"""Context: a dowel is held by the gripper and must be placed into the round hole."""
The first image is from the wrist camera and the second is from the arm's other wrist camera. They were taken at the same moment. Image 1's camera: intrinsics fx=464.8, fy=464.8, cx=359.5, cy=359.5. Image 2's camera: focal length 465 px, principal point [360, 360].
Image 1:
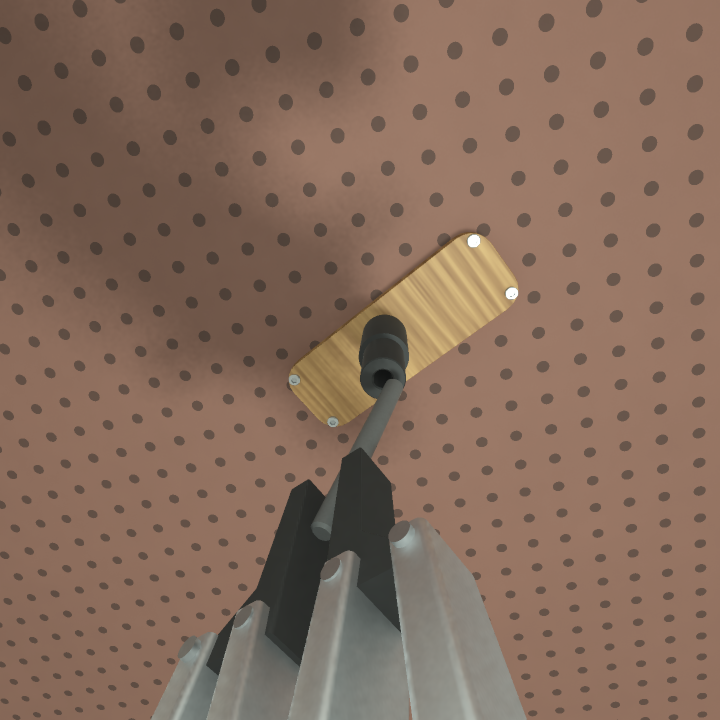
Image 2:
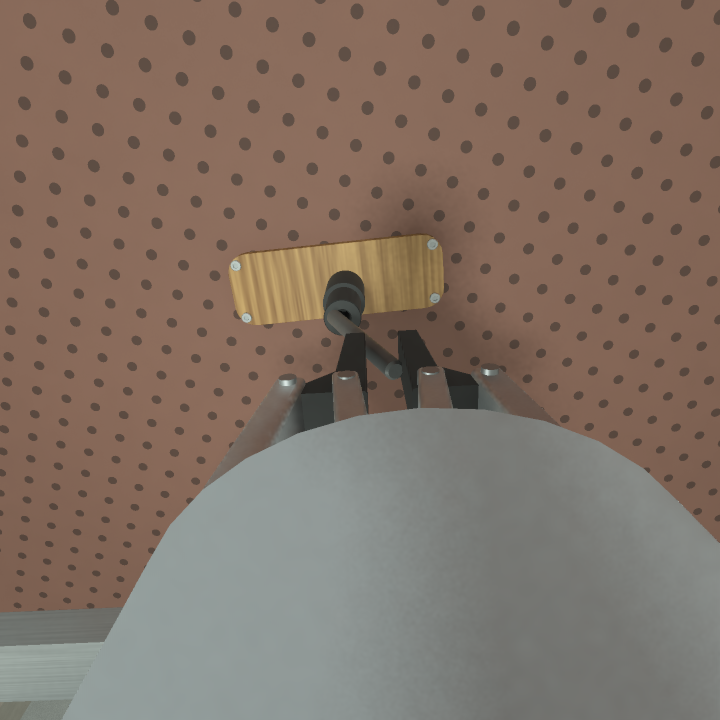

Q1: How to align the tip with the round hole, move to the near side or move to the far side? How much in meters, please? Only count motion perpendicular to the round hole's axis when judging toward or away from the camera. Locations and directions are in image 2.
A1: 0.0018 m to the far side
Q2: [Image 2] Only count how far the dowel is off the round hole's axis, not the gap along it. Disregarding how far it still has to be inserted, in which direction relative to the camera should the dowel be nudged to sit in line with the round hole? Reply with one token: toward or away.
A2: away
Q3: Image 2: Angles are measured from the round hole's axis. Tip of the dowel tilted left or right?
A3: Left
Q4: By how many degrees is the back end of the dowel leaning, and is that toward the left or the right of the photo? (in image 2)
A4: 20°, toward the right.
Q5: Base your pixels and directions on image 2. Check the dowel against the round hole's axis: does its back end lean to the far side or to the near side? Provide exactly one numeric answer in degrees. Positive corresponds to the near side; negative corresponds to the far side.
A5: 4
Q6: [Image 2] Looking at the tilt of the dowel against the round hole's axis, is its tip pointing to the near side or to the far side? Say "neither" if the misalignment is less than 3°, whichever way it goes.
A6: far side
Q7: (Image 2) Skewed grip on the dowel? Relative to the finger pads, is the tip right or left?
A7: left
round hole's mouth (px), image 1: [382, 379]
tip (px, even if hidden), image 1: [394, 385]
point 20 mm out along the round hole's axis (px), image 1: [382, 402]
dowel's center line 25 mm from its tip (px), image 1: [373, 429]
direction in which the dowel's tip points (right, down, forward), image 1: [0.33, -0.51, 0.79]
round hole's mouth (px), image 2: [342, 318]
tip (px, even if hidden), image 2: [333, 316]
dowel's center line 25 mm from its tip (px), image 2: [352, 333]
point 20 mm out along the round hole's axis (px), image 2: [340, 332]
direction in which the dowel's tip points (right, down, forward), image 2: [-0.35, -0.34, 0.87]
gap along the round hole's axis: 0.0054 m
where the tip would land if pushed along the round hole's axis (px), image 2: [334, 313]
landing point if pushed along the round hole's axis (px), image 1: [394, 379]
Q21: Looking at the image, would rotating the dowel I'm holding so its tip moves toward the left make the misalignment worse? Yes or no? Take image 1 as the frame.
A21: No
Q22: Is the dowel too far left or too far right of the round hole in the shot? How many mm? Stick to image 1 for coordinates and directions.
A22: Right, 4.4 mm
